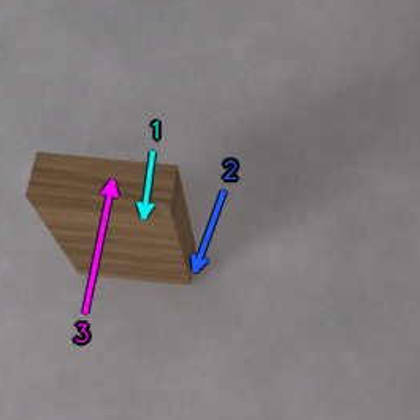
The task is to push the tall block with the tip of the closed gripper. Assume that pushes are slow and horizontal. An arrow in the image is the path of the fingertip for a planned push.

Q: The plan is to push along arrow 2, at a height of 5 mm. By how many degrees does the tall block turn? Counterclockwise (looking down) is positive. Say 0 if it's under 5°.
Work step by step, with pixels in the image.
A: The push goes from (223, 191) to (195, 269).
In the image, it goes mostly down.
The center of mass is at (122, 226). Projected to the push's height, it's at (137, 259).
The push's line passes right of the center of mass.
Pushing down, right of the center of mass, turns it clockwise.
Answer: -27
